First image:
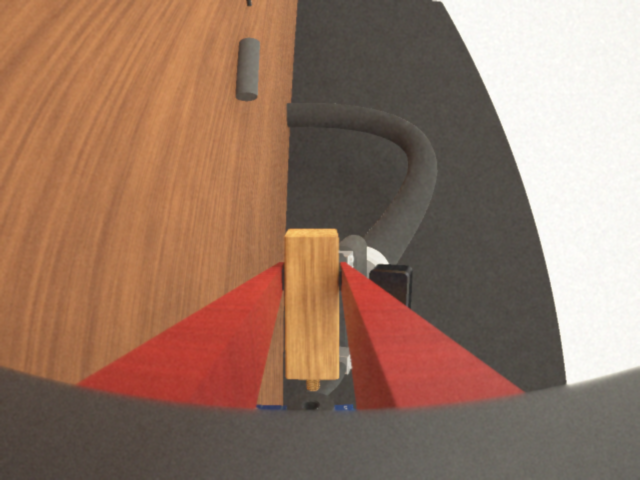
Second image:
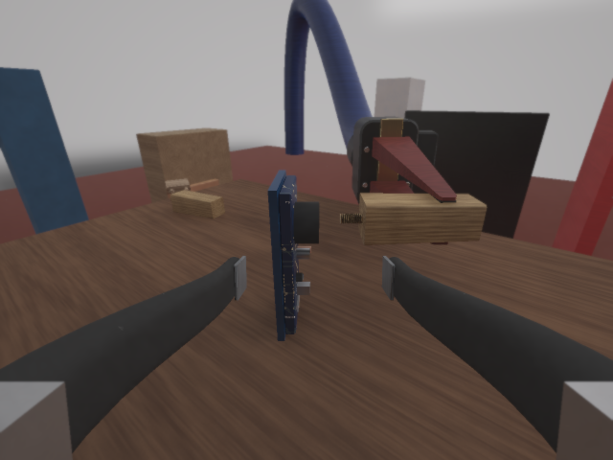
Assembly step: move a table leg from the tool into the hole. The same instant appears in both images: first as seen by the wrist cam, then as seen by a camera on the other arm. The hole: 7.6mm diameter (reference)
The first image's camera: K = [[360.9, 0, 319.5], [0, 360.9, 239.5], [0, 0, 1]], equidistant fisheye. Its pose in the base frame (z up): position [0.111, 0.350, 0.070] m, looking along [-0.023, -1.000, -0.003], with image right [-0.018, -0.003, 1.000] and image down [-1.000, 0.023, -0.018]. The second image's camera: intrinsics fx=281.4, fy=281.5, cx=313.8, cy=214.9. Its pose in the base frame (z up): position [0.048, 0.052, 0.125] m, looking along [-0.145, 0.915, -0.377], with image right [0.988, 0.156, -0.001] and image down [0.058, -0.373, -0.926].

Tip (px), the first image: (312, 387)
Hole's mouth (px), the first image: (310, 404)
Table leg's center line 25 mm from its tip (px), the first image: (312, 340)
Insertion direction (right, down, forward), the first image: [0.02, 0.99, 0.17]
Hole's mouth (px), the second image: (319, 222)
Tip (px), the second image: (340, 218)
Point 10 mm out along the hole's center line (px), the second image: (337, 222)
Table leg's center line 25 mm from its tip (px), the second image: (386, 218)
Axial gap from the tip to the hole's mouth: 11.7 mm
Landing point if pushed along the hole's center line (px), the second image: (319, 218)
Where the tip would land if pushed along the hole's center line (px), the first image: (313, 407)

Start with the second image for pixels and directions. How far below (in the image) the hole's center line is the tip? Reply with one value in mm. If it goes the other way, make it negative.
-2.3

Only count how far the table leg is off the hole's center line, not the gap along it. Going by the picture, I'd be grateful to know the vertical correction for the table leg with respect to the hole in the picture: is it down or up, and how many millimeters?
Down, 2.3 mm

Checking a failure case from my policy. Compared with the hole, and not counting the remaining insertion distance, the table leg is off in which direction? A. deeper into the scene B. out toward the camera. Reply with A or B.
A

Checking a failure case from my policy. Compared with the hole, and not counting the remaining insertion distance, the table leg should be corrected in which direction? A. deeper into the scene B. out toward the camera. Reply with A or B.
B

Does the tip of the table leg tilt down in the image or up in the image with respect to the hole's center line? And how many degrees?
1.1° down

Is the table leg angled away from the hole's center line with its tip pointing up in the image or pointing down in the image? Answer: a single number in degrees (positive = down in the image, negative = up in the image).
1.1
